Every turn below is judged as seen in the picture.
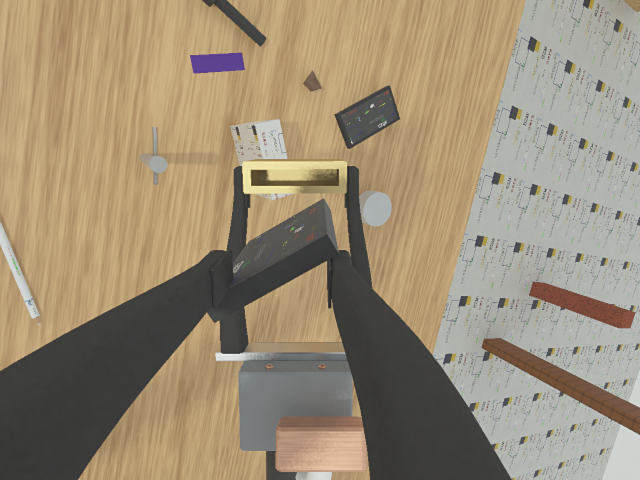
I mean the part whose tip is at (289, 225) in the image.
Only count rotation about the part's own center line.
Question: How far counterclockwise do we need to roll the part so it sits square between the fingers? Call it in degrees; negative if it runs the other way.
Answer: -30

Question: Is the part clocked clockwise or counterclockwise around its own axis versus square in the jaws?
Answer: Counterclockwise
